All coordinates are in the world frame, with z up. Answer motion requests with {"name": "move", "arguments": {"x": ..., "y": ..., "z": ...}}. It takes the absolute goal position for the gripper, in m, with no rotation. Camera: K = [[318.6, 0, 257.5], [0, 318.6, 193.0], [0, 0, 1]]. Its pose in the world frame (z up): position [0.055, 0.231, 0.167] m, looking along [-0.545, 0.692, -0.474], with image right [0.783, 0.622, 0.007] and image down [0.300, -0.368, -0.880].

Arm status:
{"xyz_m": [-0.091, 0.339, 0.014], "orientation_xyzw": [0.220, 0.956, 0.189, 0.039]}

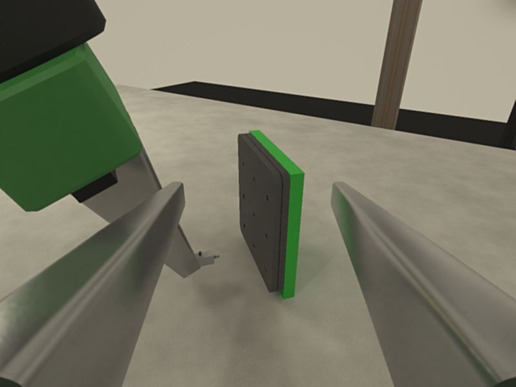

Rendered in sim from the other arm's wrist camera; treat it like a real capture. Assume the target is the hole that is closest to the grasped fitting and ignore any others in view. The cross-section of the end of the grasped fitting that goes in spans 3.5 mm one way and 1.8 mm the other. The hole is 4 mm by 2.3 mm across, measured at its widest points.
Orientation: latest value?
[0.220, 0.956, 0.189, 0.039]
